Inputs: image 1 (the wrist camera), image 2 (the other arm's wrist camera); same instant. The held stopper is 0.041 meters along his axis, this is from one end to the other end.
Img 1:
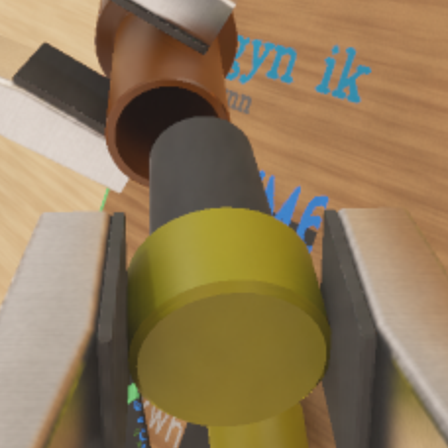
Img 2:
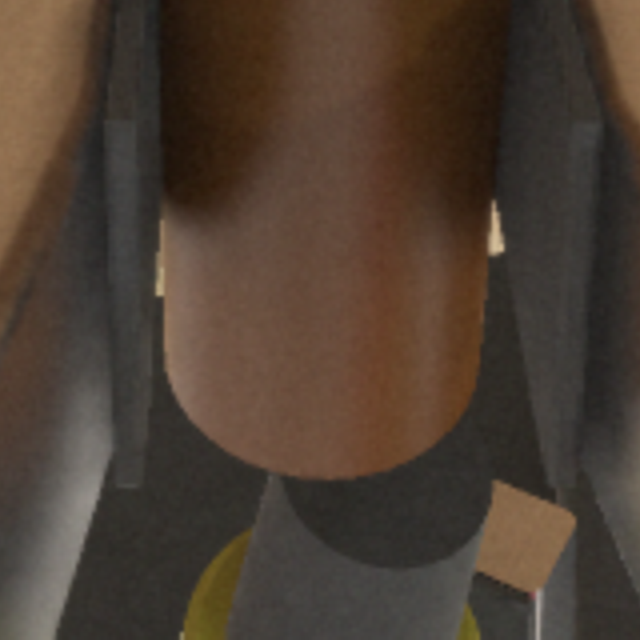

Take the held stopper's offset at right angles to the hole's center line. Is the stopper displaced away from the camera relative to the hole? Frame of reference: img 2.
Yes

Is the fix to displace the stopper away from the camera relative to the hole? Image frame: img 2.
No

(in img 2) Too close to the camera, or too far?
Too far.

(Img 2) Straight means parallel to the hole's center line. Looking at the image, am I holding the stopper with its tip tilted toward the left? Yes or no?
No

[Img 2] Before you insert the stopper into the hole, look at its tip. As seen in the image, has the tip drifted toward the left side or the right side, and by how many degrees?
The right side, 7 degrees

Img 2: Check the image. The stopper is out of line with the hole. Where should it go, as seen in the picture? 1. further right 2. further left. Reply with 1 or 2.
2

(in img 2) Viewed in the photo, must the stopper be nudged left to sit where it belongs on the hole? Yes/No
Yes

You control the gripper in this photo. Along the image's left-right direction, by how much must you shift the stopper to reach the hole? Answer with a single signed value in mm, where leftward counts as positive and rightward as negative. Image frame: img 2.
+4.8 mm

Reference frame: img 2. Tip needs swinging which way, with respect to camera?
Away from the camera.

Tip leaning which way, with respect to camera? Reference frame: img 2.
Toward the camera.

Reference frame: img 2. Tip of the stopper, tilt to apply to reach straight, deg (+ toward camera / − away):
-6°
